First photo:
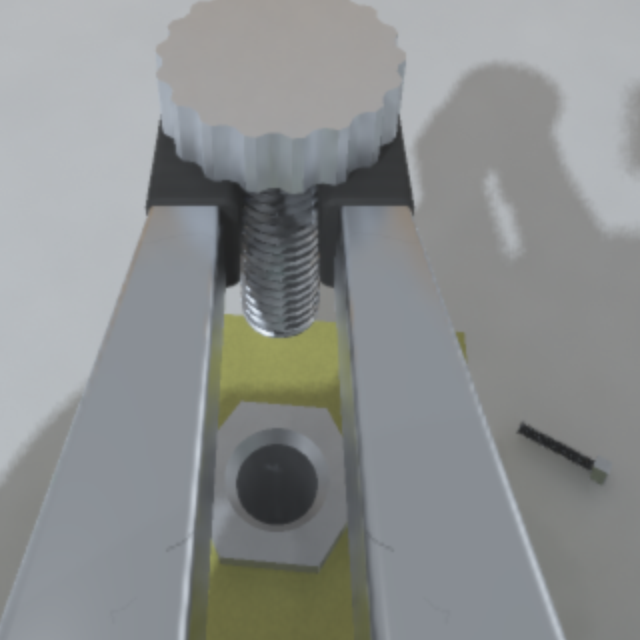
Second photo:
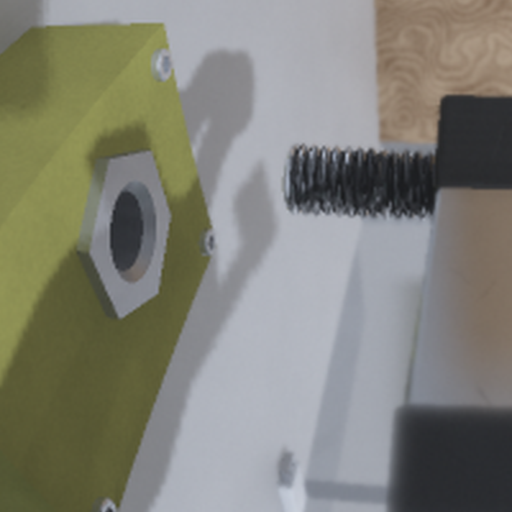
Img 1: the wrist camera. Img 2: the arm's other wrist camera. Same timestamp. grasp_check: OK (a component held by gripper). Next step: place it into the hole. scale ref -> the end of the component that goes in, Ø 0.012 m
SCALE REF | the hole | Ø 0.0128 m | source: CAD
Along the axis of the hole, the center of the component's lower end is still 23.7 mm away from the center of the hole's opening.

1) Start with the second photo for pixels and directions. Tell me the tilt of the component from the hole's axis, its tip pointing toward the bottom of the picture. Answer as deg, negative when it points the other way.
-1
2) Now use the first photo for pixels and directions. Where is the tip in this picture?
x=280, y=306
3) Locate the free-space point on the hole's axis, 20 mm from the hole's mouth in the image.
x=276, y=408
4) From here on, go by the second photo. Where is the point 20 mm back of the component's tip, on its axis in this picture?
x=411, y=184
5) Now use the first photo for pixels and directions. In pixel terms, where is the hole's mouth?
x=277, y=477
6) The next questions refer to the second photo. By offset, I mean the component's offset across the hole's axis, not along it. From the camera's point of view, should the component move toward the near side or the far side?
Toward the near side.
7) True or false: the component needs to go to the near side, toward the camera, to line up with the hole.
True
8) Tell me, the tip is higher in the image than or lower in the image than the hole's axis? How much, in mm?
higher, 10.2 mm
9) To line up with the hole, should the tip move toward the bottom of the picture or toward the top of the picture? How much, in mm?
down, 10.2 mm
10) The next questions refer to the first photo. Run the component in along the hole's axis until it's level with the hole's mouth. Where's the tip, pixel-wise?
x=280, y=392
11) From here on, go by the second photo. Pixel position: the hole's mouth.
x=134, y=232
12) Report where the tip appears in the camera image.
x=292, y=179
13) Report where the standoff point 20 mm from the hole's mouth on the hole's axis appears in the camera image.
x=249, y=240
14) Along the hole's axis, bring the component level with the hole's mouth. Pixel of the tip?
x=164, y=172
